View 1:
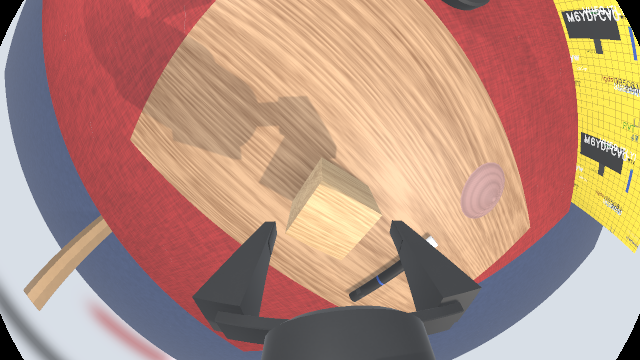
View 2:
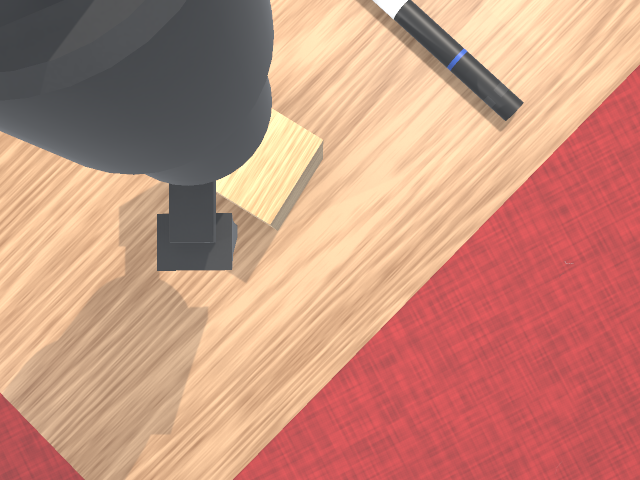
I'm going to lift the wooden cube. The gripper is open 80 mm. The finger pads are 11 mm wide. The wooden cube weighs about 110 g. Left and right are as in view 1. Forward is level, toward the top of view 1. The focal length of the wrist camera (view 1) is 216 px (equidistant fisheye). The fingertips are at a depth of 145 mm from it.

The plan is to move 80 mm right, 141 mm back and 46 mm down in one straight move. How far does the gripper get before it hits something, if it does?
All the way

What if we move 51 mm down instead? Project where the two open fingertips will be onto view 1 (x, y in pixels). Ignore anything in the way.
(286, 194) and (374, 194)

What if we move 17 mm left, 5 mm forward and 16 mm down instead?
(257, 208) and (363, 209)

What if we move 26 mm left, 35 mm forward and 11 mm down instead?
(238, 174) and (356, 173)
